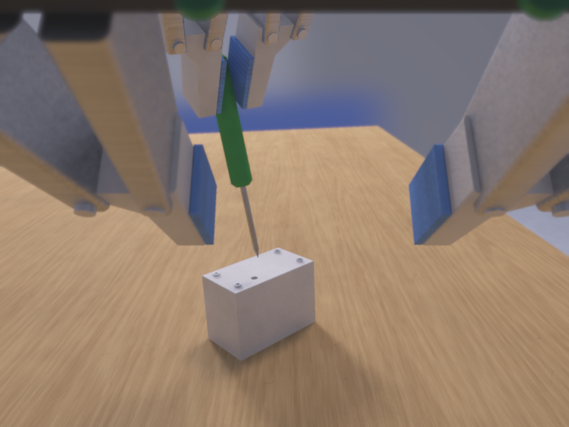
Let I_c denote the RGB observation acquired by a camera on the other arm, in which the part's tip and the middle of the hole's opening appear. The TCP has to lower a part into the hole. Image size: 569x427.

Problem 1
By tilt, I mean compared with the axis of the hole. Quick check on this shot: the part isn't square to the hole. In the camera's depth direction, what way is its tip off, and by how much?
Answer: Toward the camera, 6°
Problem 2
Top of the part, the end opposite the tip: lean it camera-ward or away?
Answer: Camera-ward
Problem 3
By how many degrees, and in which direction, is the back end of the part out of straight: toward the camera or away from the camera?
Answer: 6°, away from the camera
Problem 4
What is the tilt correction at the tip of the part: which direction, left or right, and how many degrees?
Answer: Left, 8°
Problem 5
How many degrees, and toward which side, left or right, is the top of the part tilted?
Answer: 8 degrees, left
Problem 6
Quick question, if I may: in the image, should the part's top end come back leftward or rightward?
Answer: It should come back 8° rightward.
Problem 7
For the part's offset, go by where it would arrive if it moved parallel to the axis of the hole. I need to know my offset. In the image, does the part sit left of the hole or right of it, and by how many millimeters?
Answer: Right of it, 3 mm
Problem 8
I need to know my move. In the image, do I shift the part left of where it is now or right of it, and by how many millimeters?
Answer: Left of it, 3 mm
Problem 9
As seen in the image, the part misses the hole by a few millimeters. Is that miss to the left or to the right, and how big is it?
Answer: To the right, 3 mm
